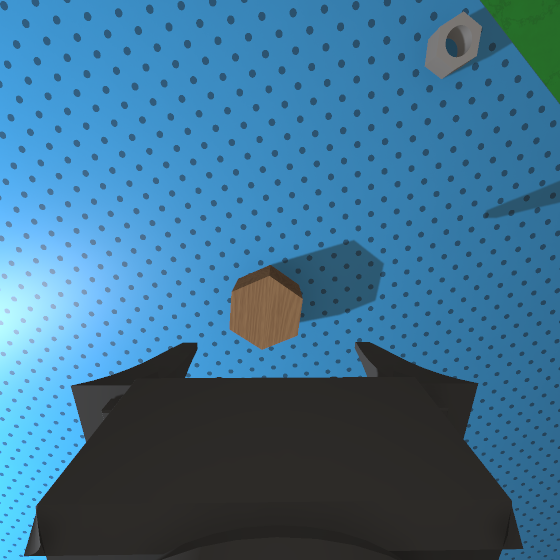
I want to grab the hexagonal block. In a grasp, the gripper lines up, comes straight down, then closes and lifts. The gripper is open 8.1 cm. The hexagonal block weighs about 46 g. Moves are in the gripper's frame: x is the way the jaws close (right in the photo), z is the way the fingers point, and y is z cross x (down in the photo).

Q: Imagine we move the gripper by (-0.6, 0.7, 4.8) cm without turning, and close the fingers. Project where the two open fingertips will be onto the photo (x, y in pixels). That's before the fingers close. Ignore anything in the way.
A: (209, 317) and (325, 317)

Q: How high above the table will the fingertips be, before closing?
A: 4.3 cm

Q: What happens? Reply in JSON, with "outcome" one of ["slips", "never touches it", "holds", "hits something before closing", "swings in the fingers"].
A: {"outcome": "never touches it"}

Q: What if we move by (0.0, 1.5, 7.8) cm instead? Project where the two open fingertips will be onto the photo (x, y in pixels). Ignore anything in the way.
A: (226, 310) and (325, 310)

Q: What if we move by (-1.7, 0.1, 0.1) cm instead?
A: (165, 345) and (322, 345)

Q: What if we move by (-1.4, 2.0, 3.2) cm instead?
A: (193, 345) and (317, 345)
